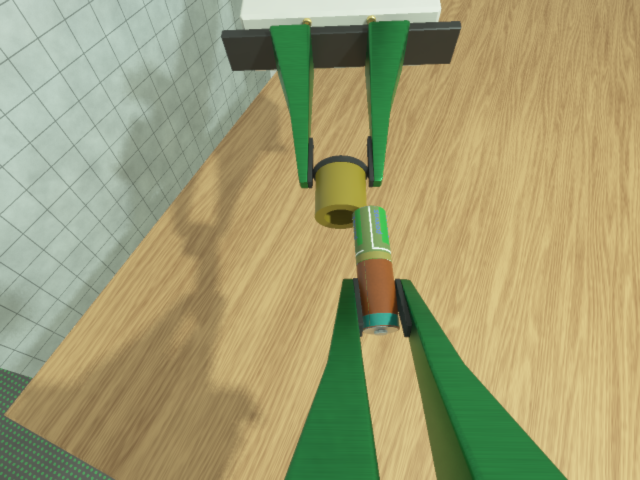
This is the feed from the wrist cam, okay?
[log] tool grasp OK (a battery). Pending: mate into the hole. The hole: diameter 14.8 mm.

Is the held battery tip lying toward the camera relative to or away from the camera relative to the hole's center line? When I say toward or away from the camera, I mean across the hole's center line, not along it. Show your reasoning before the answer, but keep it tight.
Tip at [369, 213], hole at [340, 217]
Gap along the axis ≈ 1.8 mm
Pushed straight in, it lands at [368, 210]
Its miss has a component of 6.4 px toward the camera
Scale that way ≈ 1.09 px/mm
Offset = 6.4 / 1.09 = 5.9 mm
Answer: Toward
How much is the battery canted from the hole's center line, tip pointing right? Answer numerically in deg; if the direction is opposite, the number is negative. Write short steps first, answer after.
Tip at [369, 213]
50 mm back along its center line: [380, 330]
If it were straight, that would be at [374, 331]
The difference has a component of 6.0 px right
At about 2.72 px/mm, that's 6.0 / 2.72 = 2.2 mm
Its back end leans asin(2.2 / 50) = 3° that way, so its tip points left
Answer: -3
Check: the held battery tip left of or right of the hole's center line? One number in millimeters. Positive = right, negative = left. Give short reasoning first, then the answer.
Tip at [369, 213], hole at [340, 217]
Gap along the axis ≈ 1.8 mm
Pushed straight in, it lands at [368, 210]
Its miss has a component of 28.2 px right
Scale that way ≈ 2.29 px/mm
Offset = 28.2 / 2.29 = 12.3 mm
Answer: 12.3
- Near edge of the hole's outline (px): [340, 209]
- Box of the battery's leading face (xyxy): [352, 204, 385, 221]
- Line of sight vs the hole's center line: 62°
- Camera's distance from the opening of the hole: 16.7 cm
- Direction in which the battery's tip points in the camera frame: [-0.03, -0.90, 0.44]
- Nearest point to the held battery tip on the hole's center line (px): [340, 220]
